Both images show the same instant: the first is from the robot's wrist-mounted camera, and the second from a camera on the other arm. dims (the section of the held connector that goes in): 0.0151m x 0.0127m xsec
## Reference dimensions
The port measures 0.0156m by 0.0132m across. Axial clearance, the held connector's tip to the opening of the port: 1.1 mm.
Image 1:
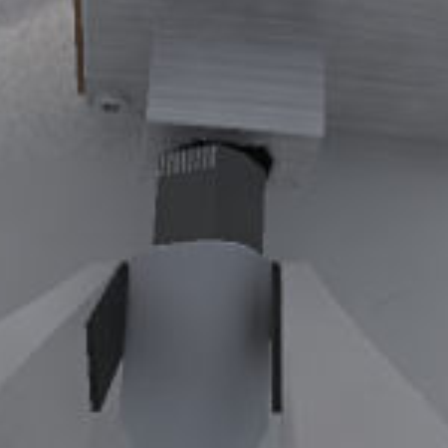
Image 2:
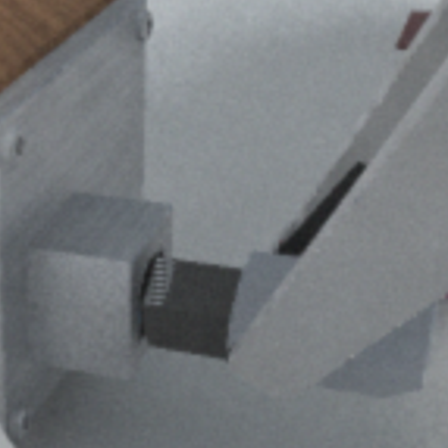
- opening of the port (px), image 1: [226, 159]
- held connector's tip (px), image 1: [207, 162]
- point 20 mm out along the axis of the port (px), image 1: [220, 276]
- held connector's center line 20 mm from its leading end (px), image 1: [200, 280]
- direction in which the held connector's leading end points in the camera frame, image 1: [0.03, -0.96, 0.29]
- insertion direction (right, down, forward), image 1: [0.03, -0.96, 0.29]
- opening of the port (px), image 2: [152, 290]
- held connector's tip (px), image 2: [153, 296]
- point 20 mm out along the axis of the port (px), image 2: [258, 307]
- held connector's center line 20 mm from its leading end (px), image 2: [260, 313]
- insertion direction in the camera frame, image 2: [-0.89, -0.14, 0.43]
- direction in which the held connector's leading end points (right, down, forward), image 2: [-0.89, -0.14, 0.43]
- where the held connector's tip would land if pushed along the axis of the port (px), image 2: [147, 295]
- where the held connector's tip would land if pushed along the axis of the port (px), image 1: [207, 156]
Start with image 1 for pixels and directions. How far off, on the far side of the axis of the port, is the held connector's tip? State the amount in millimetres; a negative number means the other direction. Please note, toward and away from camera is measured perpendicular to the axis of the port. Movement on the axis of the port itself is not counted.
-0.8
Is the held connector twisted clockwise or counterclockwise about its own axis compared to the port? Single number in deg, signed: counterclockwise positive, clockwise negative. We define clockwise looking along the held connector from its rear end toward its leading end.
34
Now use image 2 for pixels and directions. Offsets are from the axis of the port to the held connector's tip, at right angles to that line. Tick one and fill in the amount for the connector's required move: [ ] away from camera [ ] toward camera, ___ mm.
Away from camera, 3.0 mm
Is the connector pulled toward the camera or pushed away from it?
pulled
